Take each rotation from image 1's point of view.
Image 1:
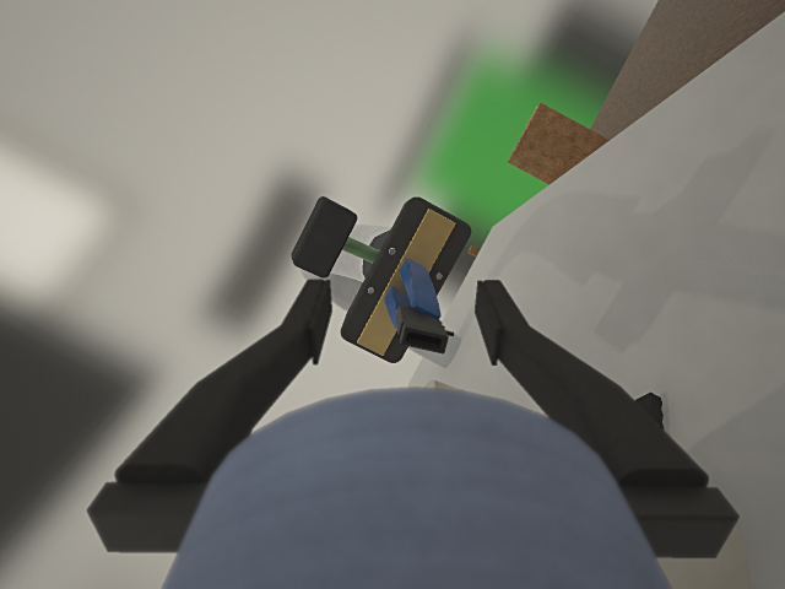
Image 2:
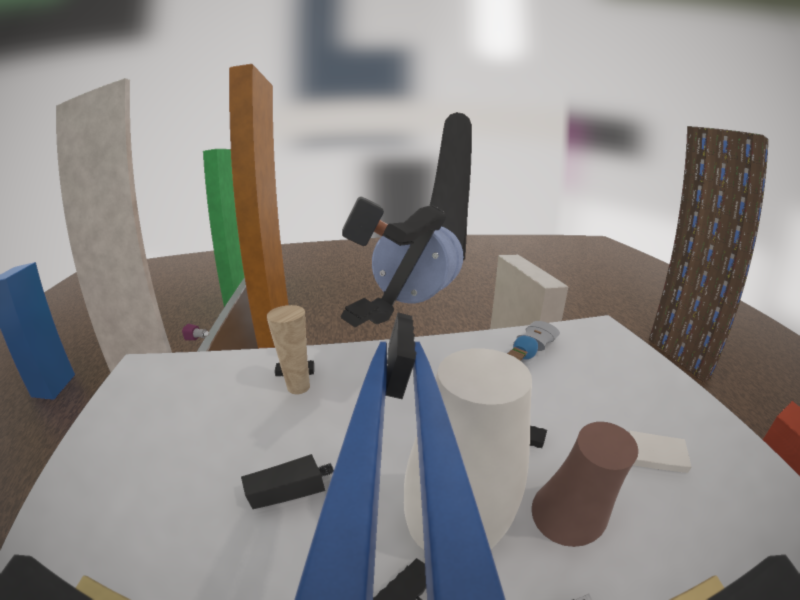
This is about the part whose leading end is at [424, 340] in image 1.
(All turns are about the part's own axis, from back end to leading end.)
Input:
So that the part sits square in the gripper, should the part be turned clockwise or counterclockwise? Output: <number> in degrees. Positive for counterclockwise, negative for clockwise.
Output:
-15

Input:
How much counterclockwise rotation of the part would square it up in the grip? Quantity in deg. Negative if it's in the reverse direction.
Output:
-15

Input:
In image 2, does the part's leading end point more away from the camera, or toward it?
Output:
away
